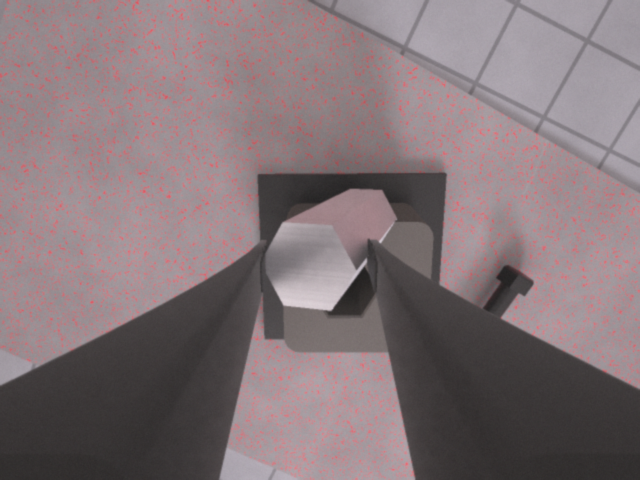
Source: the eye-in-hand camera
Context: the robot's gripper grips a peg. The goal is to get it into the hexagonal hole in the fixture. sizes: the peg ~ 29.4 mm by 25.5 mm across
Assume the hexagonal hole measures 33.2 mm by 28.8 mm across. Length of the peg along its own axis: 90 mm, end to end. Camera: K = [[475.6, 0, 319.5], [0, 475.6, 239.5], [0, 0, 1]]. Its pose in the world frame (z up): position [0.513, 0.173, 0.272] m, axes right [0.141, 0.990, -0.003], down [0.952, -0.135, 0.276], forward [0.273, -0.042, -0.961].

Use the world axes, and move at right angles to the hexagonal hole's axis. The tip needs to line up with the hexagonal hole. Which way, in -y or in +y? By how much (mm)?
-y, 14 mm
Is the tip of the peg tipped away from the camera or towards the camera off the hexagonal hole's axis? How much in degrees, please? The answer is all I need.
Away, 7°
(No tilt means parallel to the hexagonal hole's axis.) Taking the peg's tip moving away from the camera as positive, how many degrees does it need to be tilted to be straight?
-7°
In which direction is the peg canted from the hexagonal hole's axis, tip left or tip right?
Right
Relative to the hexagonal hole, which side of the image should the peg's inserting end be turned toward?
Left
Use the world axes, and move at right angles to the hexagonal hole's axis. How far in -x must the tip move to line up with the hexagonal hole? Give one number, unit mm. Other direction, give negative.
-37
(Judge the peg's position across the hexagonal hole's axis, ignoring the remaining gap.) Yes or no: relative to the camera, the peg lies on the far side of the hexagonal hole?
No
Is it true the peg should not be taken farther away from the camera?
No
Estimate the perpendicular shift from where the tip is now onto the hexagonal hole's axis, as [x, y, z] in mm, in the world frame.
[37.1, -14.1, 0.0]
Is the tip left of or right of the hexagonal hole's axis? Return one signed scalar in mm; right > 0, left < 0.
17
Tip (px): [365, 216]
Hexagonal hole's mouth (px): [345, 290]
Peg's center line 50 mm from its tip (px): [340, 238]
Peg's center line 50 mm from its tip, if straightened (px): [377, 247]
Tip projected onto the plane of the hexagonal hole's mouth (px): [364, 214]
